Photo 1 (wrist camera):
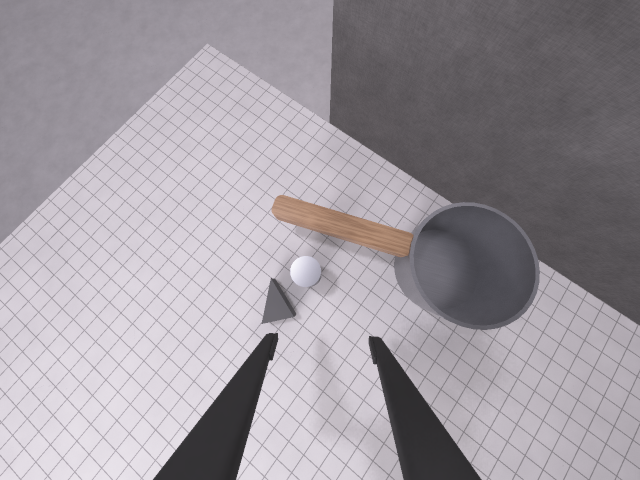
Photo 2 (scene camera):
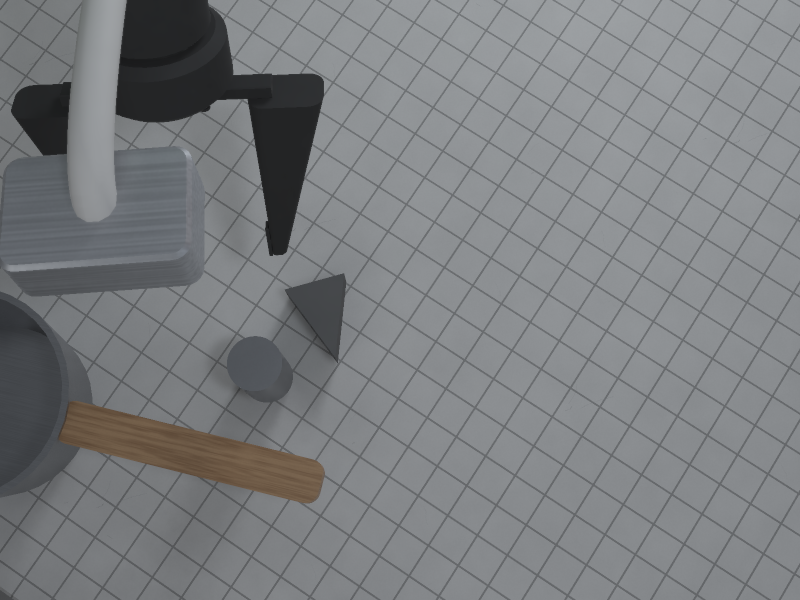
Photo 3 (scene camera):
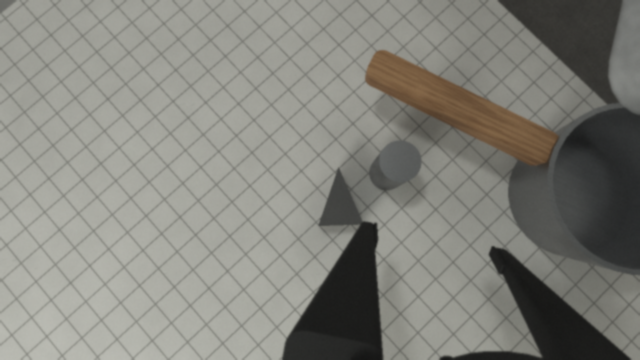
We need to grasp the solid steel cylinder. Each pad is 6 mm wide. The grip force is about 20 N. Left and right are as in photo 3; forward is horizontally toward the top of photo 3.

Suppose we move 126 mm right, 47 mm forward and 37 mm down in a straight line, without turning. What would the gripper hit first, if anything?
The pan
